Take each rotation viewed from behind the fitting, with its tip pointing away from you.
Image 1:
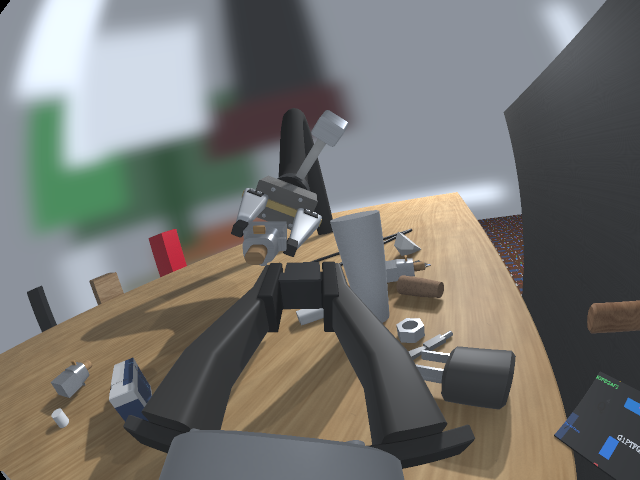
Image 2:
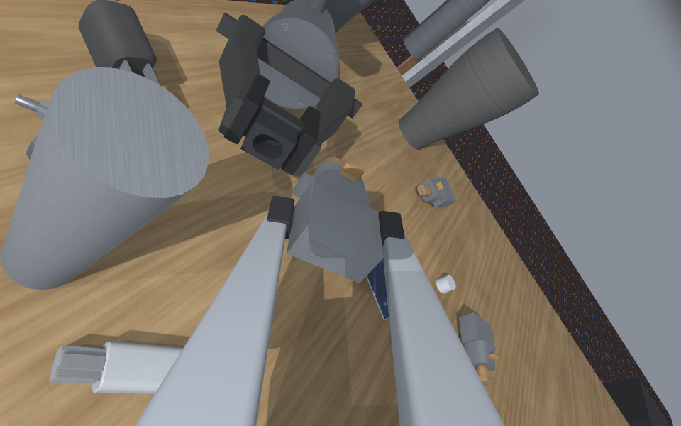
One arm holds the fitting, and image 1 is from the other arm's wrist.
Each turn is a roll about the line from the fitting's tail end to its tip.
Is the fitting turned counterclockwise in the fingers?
No
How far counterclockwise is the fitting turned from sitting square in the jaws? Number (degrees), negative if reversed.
-21
